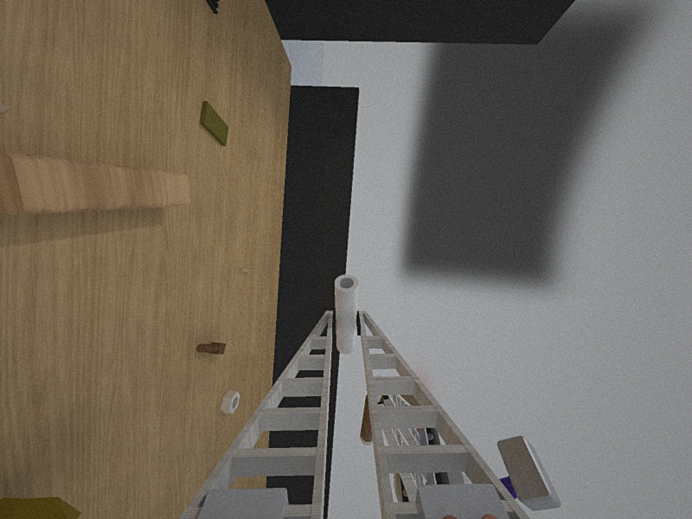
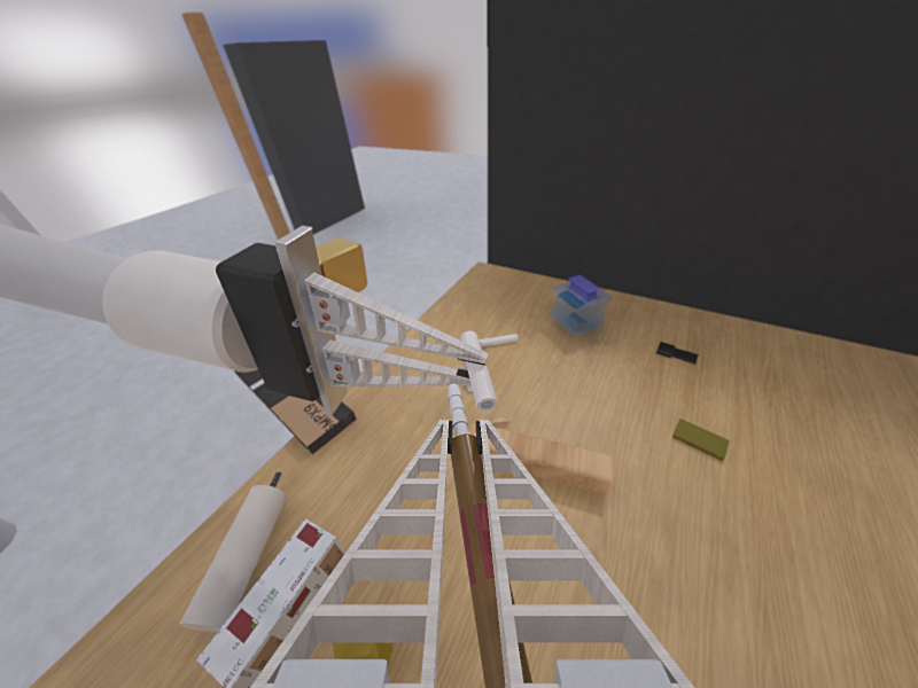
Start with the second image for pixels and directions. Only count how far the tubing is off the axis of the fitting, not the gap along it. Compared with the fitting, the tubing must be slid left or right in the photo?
Left
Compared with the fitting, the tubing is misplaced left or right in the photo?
Right
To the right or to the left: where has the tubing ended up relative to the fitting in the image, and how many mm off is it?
To the right, 13.7 mm
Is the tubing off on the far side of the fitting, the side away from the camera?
Yes
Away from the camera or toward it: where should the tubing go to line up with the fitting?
Toward it
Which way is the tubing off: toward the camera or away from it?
Away from the camera, 21.3 mm.
